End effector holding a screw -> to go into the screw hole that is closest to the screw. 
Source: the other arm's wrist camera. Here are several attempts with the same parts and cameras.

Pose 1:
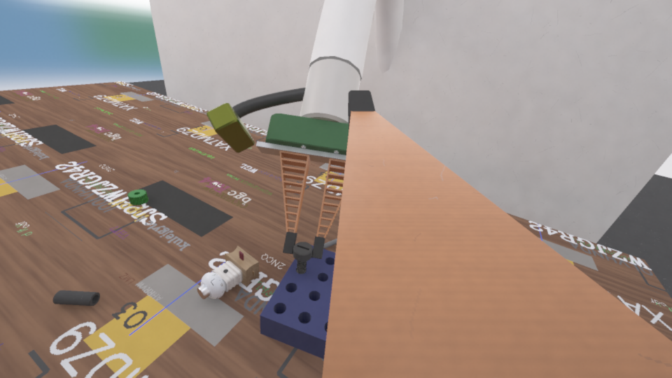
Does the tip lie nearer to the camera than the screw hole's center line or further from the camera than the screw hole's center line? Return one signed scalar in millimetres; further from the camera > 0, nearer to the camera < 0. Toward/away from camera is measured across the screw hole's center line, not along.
-3.9
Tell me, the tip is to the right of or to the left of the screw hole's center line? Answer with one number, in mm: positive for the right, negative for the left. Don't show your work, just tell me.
-0.1
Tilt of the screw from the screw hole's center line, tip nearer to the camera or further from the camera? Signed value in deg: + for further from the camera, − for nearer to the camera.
0

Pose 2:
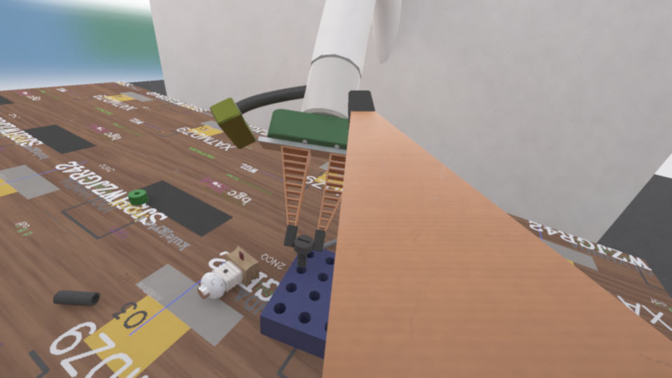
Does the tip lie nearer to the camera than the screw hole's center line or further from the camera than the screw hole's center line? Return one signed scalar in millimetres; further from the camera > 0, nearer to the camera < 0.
0.0
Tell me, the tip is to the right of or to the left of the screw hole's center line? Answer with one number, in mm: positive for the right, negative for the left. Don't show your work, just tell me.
0.0
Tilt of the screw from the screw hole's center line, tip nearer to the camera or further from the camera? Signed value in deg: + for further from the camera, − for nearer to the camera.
0
